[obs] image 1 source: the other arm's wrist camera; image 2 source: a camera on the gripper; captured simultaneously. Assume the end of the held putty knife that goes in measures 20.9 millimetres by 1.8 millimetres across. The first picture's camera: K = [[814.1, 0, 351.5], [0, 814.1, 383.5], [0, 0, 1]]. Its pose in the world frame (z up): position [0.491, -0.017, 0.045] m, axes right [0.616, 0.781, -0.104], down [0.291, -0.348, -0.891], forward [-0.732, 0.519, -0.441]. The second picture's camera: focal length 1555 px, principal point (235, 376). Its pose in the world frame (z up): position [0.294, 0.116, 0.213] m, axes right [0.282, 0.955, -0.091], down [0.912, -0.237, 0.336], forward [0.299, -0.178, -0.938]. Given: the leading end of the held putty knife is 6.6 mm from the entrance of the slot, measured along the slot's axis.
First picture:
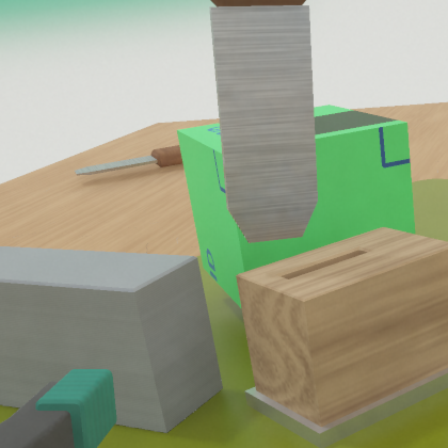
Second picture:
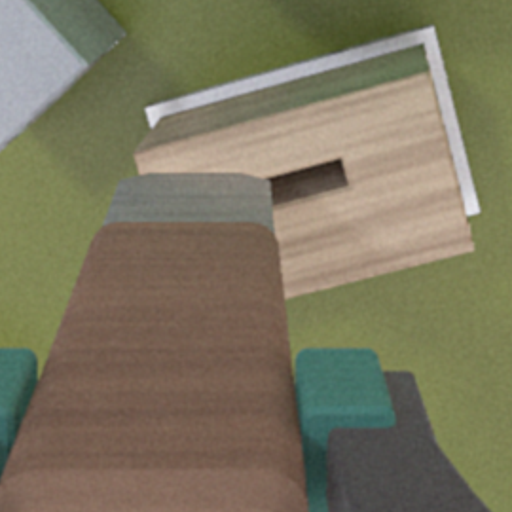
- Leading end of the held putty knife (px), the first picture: (275, 239)
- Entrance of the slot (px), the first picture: (325, 262)
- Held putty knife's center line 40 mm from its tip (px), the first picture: (263, 51)
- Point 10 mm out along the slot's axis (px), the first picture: (320, 220)
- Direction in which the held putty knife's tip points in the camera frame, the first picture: [0.03, 0.92, 0.39]
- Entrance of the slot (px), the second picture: (268, 193)
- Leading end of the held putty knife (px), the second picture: (195, 175)
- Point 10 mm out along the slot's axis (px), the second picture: (263, 209)
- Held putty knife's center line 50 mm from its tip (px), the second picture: (185, 260)
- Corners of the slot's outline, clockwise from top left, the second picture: (189, 199), (341, 158), (349, 186), (197, 227)
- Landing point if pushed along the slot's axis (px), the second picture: (201, 165)
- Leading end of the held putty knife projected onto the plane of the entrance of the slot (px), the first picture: (279, 267)
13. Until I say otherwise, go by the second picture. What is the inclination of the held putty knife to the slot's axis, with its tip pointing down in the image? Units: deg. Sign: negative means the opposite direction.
1
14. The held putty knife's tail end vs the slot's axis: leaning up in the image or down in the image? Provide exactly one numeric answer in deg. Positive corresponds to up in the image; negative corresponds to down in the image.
1
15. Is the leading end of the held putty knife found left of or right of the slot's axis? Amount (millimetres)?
Left, 10 mm
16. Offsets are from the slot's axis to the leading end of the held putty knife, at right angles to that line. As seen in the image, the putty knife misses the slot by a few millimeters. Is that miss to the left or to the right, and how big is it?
To the left, 10 mm
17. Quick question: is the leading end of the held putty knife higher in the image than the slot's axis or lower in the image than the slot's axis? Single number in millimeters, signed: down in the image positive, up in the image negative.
-4
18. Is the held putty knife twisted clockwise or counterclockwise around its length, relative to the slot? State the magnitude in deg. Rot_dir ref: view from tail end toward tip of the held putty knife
Clockwise, 16 degrees
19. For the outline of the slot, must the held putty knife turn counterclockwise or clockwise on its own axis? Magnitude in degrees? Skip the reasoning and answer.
Counterclockwise, 16 degrees
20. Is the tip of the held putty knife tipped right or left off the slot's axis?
Left
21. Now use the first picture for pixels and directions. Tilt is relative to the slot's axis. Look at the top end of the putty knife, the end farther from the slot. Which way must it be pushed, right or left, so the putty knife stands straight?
Left
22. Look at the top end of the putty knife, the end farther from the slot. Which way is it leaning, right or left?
Right
